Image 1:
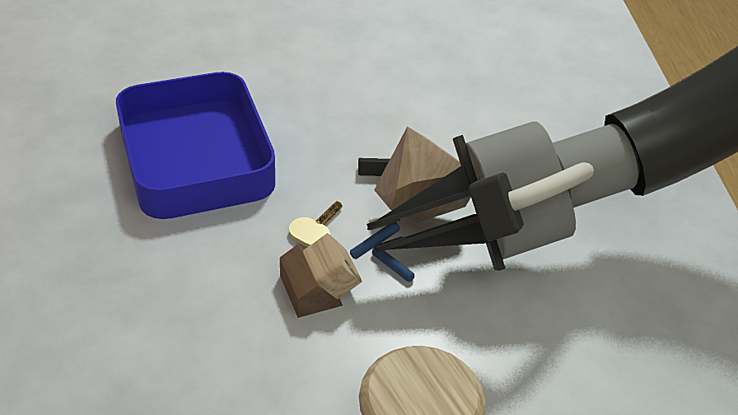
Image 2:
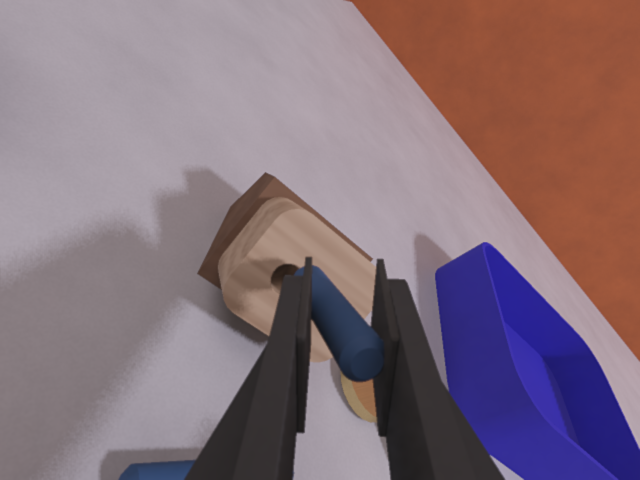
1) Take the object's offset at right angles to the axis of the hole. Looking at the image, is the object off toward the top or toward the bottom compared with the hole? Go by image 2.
It's off toward the top of the image.
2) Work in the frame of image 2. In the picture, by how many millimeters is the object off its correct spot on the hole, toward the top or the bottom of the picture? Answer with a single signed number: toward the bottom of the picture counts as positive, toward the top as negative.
-2.1 mm
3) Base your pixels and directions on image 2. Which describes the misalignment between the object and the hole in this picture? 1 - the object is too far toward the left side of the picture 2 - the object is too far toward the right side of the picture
2
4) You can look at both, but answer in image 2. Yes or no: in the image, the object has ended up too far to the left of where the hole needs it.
No
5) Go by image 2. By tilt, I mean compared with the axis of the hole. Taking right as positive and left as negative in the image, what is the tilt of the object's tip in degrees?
2°
